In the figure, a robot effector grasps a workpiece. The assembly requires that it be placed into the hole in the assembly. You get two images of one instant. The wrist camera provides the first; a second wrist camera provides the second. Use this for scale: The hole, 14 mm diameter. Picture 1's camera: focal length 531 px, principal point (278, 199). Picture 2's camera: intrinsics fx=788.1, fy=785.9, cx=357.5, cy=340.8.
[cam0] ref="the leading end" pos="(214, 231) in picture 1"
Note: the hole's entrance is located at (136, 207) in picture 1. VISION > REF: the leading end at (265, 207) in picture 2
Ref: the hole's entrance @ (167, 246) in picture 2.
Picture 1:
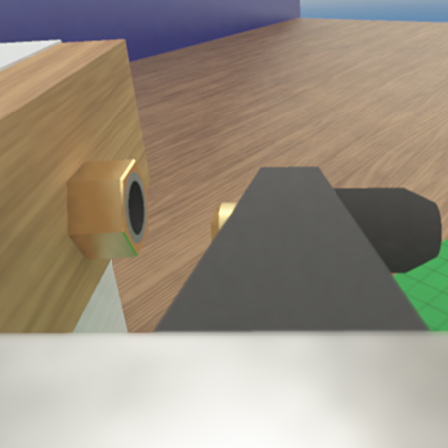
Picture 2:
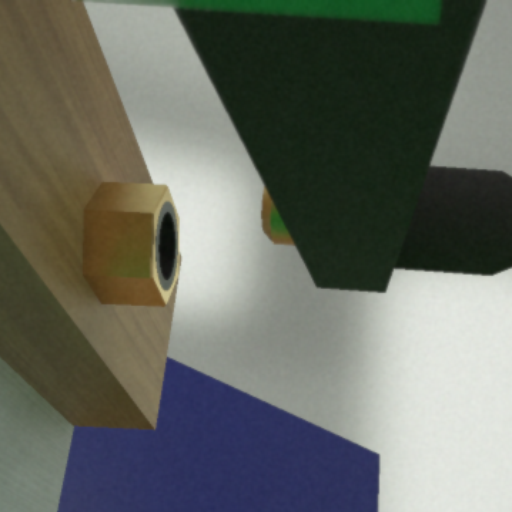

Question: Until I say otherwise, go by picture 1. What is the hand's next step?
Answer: Swing the workpiece's rear end 2° up in the image, pivoting on its leading end. Move the workpiece 7 mm up in the image and 14 mm away from the camera. Then slide it straight in.
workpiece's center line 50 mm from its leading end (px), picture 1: (433, 229)
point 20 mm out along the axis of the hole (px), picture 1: (214, 203)
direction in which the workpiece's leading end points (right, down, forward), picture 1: [-1.00, 0.01, 0.02]
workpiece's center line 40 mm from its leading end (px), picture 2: (479, 222)
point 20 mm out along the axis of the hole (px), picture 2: (264, 250)
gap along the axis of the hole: 22 mm
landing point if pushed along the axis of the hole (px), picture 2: (150, 202)
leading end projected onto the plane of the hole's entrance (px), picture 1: (120, 236)
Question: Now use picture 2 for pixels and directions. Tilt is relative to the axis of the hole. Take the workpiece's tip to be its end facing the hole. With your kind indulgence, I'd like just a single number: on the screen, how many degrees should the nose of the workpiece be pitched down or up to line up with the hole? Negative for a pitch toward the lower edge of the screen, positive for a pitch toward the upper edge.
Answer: -2°
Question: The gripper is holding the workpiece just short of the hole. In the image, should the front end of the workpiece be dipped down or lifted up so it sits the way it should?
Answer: down
